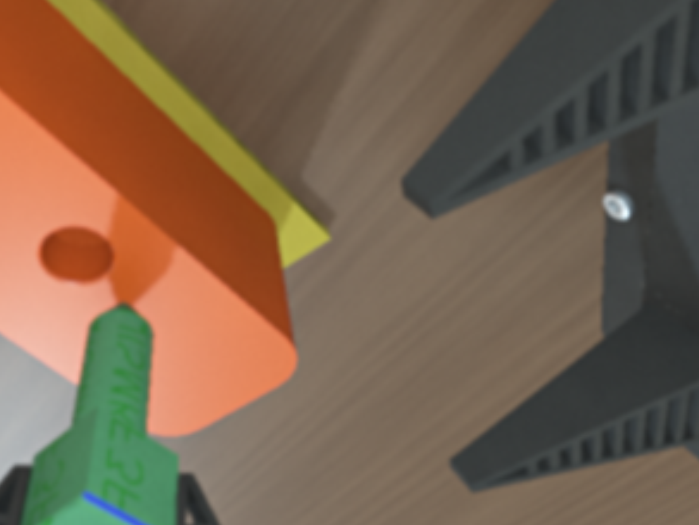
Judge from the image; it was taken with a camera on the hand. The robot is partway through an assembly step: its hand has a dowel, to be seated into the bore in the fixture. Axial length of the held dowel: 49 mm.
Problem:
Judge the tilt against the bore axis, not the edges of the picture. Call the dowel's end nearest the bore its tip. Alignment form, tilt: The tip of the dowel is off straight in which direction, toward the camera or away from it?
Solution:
The tip is off straight by 2° away from the camera.

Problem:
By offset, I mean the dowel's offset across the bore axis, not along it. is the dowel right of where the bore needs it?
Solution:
yes

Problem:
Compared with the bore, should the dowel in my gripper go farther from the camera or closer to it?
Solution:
It should go closer to the camera.

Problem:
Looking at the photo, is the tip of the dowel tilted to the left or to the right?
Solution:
To the right.
